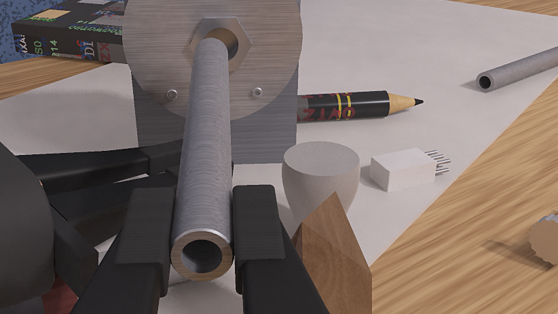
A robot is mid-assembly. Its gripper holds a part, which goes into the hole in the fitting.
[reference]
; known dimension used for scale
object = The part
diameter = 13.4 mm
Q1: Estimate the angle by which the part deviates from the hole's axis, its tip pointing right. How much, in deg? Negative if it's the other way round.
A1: 0
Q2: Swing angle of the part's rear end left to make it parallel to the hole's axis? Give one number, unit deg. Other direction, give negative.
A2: 0
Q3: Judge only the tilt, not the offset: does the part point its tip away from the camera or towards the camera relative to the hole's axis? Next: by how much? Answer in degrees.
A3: 0 deg
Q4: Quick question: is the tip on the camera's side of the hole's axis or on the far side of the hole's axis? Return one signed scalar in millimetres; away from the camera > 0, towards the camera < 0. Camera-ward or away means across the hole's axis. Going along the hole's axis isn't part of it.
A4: -1
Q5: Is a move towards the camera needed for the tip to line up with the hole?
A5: No
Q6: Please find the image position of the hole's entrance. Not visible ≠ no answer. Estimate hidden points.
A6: (220, 45)
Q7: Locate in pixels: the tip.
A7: (211, 54)
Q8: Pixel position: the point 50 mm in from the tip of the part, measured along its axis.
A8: (208, 103)
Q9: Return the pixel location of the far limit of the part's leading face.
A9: (210, 70)
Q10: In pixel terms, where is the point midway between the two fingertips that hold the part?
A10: (204, 202)
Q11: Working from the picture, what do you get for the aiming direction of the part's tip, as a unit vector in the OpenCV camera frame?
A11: [-0.04, -0.46, 0.89]
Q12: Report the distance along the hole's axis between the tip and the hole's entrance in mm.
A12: 16 mm
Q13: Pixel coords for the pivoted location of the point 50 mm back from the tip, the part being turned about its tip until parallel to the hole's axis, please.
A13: (209, 103)
